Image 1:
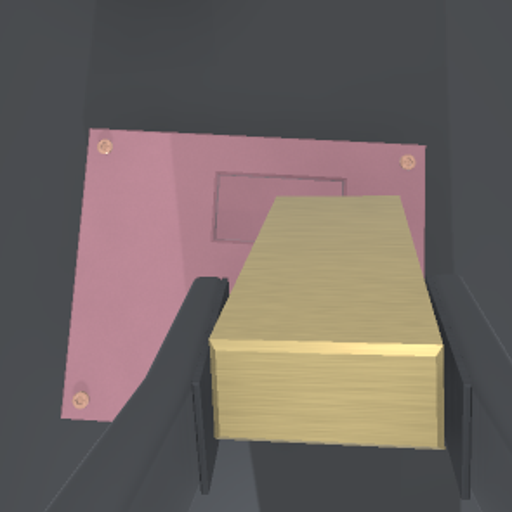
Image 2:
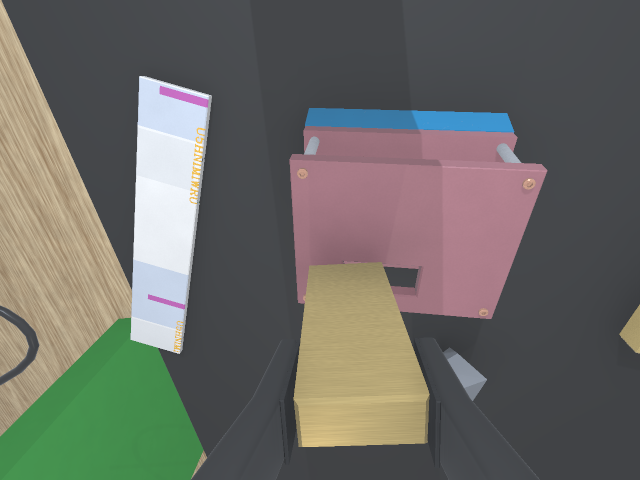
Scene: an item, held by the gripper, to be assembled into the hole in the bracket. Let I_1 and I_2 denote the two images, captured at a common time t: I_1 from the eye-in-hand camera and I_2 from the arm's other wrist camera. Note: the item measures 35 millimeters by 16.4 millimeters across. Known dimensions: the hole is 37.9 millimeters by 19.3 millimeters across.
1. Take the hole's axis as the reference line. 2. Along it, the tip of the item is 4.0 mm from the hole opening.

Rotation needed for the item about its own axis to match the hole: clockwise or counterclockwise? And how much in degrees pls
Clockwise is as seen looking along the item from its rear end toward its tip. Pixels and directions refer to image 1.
4.3° clockwise

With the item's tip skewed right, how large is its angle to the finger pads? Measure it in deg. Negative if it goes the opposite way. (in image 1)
+3.2

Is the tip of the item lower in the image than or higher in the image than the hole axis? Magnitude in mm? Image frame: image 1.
3.7 mm lower

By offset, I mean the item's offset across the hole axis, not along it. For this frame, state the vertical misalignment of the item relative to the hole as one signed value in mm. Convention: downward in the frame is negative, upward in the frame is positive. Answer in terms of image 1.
-3.7 mm

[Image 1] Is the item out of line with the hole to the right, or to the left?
right

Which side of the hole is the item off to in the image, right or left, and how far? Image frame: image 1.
Right, 16.9 mm

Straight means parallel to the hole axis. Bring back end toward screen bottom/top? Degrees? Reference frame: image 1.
Toward screen top, 15.8°

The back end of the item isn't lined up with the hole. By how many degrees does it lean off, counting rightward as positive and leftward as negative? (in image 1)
-6.6°

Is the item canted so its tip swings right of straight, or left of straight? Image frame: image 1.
Right

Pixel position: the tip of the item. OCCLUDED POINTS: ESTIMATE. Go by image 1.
(338, 222)

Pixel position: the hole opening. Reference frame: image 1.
(279, 209)

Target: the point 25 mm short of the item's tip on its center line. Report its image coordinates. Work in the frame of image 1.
(335, 251)

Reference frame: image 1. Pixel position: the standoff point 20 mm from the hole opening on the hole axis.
(279, 209)

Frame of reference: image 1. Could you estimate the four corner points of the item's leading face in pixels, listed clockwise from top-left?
(281, 199), (395, 198), (396, 246), (283, 245)

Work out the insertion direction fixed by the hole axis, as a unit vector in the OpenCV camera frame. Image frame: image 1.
[0.03, 0.17, 0.99]

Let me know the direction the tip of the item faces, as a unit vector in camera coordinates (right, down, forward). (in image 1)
[0.14, -0.11, 0.98]

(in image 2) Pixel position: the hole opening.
(380, 279)

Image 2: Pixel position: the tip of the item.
(345, 278)

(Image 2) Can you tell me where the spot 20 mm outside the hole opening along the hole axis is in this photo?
(380, 308)

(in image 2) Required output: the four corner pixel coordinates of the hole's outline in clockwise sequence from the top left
(343, 262), (421, 267), (416, 296), (342, 290)

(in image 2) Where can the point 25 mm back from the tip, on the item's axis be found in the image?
(348, 302)

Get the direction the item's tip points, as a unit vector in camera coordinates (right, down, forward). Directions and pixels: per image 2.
[0.02, -0.33, 0.95]

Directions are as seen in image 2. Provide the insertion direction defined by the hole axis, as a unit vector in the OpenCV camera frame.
[0.12, -0.57, 0.81]

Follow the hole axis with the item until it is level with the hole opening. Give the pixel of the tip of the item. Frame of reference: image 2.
(346, 273)

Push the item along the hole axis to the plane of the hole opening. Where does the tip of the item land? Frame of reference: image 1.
(336, 222)

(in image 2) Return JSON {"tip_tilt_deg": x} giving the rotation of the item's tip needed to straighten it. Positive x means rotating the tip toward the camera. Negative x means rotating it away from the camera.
{"tip_tilt_deg": 16.1}
